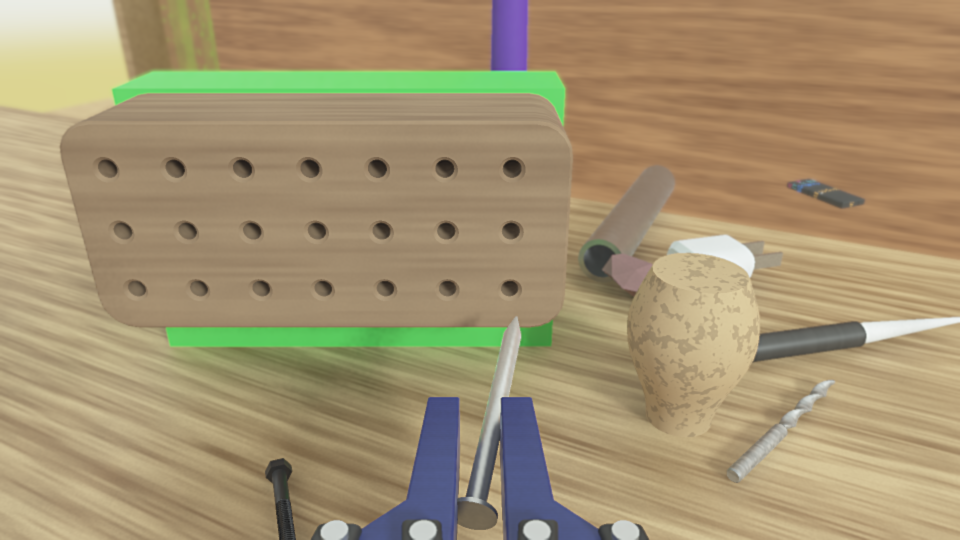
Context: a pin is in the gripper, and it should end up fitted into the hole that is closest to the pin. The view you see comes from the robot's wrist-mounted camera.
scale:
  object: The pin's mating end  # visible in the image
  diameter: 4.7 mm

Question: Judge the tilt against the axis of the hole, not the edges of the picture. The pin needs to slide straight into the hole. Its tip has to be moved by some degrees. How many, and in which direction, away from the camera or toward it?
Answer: 12.0 degrees, away from the camera.

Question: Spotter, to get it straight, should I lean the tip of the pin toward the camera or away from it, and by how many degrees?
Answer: Away from the camera, 12.0°

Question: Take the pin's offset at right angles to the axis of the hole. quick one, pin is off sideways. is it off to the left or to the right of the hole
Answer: to the right

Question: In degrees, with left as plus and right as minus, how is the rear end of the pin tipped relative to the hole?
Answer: +12.0°

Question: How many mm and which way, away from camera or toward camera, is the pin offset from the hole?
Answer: 1 mm away from the camera.

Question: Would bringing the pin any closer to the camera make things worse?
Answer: No

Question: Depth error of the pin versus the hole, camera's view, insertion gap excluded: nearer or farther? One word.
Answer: farther
